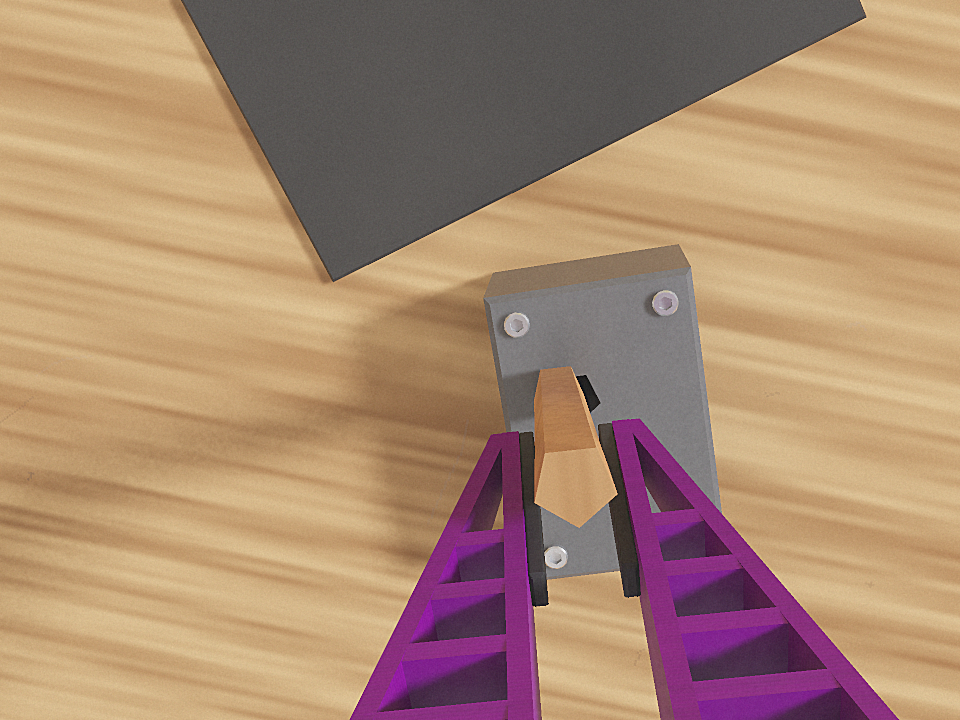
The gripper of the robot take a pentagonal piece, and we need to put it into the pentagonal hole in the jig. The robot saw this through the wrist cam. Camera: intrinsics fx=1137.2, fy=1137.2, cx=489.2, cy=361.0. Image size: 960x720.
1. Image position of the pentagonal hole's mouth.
(573, 398)

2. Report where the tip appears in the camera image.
(557, 388)

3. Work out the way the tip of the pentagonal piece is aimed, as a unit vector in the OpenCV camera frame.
[0.04, -0.10, 0.99]

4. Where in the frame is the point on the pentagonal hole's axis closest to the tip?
(573, 400)

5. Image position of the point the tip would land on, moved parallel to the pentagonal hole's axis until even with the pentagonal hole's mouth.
(558, 387)

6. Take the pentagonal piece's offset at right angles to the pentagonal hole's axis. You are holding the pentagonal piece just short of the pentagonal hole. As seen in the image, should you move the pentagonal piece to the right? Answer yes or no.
Yes

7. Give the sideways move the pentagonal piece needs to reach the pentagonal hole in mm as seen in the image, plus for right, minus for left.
+2.9 mm

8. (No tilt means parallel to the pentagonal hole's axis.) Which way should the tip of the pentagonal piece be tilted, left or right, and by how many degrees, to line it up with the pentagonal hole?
Right, 2 degrees

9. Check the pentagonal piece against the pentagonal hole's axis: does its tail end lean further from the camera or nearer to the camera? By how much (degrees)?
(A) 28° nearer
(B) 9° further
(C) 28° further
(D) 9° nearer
D

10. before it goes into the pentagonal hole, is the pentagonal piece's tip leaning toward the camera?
no

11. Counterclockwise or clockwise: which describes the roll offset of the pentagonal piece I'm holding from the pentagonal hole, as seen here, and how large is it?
Clockwise, 2°.

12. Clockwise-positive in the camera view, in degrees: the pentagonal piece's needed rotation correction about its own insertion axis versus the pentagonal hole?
-2°

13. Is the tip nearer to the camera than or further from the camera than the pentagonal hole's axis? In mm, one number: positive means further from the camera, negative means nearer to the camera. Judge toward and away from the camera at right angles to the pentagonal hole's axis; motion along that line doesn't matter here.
-2.1

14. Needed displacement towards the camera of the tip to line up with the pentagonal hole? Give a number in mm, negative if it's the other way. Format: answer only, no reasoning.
-2.1
